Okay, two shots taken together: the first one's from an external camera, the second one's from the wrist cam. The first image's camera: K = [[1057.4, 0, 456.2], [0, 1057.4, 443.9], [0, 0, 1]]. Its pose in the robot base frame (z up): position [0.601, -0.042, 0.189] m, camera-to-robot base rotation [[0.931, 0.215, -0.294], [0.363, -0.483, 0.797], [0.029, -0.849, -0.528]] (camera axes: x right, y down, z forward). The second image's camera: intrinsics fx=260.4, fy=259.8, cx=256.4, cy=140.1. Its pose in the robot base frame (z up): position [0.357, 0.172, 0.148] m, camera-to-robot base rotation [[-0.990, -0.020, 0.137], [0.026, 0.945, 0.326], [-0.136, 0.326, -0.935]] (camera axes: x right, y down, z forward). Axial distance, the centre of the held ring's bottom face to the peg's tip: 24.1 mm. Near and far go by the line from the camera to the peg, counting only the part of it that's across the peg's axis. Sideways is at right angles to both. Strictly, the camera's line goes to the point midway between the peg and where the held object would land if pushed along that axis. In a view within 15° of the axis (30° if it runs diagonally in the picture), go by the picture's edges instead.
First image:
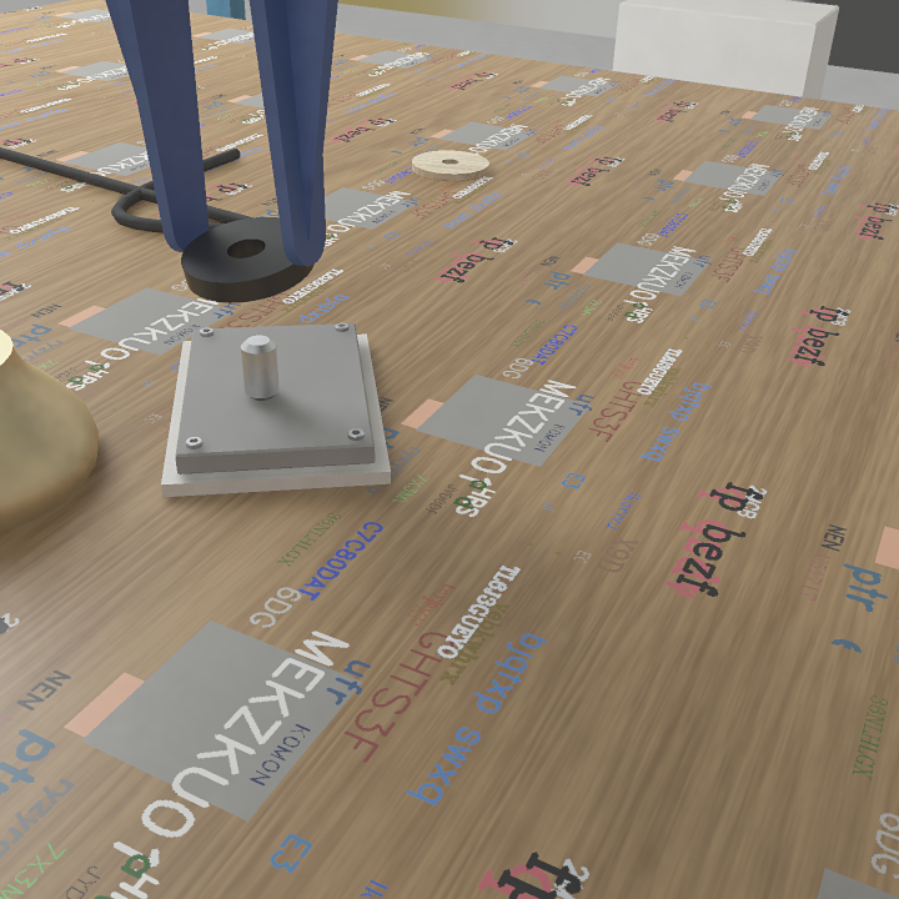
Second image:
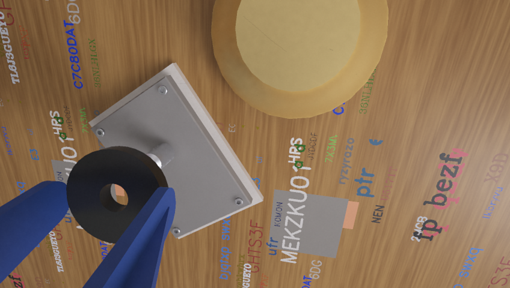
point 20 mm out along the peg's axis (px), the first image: [253, 283]

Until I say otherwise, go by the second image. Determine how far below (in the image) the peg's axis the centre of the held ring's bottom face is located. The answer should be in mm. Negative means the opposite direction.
2.3
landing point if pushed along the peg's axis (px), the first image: [256, 337]
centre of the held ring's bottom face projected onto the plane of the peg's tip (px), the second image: [152, 168]
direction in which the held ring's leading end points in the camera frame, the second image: [0.07, -0.16, 0.98]
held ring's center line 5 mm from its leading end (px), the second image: [117, 195]
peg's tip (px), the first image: [258, 340]

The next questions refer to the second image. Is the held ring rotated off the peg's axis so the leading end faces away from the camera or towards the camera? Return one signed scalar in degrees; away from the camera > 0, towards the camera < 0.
8.9
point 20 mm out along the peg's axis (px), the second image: [125, 183]
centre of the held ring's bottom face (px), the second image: [123, 191]
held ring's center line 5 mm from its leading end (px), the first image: [247, 254]
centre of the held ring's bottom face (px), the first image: [251, 268]
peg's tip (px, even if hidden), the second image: [149, 165]

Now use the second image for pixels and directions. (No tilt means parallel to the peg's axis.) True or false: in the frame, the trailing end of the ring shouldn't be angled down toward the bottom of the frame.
False

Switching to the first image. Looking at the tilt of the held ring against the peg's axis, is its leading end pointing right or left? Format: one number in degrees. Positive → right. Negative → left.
8.4

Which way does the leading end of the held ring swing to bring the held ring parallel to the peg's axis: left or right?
left
